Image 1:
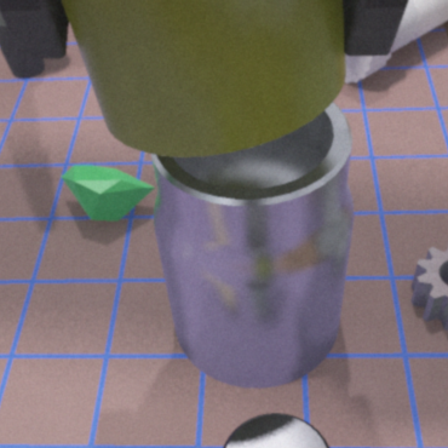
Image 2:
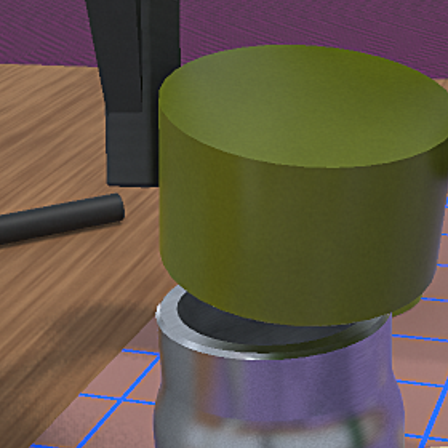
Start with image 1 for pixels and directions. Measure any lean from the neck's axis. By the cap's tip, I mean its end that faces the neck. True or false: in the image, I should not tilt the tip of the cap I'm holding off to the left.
False
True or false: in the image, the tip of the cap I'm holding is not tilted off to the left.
True
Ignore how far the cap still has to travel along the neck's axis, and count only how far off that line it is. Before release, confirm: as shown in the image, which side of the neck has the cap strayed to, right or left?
Left
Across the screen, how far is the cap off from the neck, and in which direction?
6 mm to the left
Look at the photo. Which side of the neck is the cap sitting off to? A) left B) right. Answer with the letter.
A
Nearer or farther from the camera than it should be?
farther
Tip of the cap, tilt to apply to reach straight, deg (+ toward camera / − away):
-7°
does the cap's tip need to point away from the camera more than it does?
yes
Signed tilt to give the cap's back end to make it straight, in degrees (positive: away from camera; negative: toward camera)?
-7°
